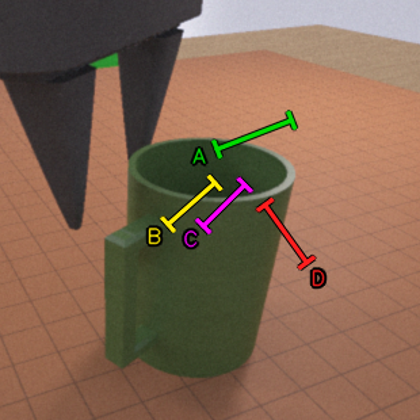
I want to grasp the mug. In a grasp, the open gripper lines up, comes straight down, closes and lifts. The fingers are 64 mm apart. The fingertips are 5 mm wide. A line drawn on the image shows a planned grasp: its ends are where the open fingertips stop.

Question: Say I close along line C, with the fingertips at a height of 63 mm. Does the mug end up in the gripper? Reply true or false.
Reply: true
